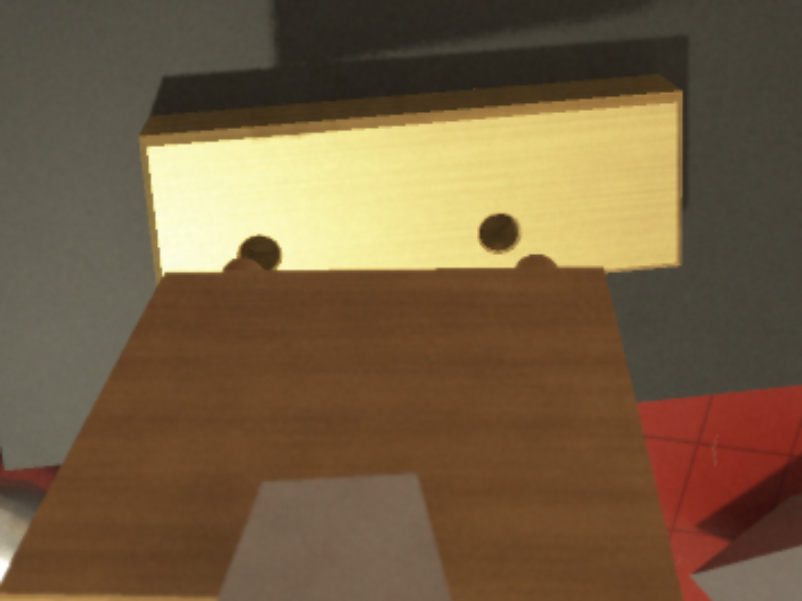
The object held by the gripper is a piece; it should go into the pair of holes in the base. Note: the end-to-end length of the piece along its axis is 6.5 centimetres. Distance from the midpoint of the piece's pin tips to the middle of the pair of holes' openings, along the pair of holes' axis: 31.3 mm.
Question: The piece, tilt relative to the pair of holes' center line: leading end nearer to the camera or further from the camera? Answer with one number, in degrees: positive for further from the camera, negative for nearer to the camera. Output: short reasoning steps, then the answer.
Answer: Leading end at (388,273)
30 mm back along its center line: (369,404)
If it were straight, that would be at (408,380)
The difference has a component of 18.8 px further from the camera
At about 7.03 px/mm, that's 18.8 / 7.03 = 2.7 mm
Its rear end leans asin(2.7 / 30) = 5° that way, so its leading end points nearer to the camera
So: -5
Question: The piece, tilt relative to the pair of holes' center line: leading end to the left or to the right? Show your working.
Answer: Leading end at (388,273)
30 mm back along its center line: (369,404)
If it were straight, that would be at (408,380)
The difference has a component of 42.1 px to the left
At about 7.9 px/mm, that's 42.1 / 7.9 = 5.3 mm
Its rear end leans asin(5.3 / 30) = 10° that way, so its leading end points to the right
So: right
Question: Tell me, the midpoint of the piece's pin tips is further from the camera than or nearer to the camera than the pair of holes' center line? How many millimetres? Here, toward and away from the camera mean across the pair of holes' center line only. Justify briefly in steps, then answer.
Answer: Leading end at (388,273), pair of holes at (380,244)
Gap along the axis ≈ 31.3 mm
Pushed straight in, it lands at (374,198)
Its miss has a component of 46.3 px nearer to the camera
Scale that way ≈ 4.93 px/mm
Offset = 46.3 / 4.93 = 9.4 mm
So: 9.4 mm nearer
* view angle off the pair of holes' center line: 25°
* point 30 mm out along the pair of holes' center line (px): (394,323)
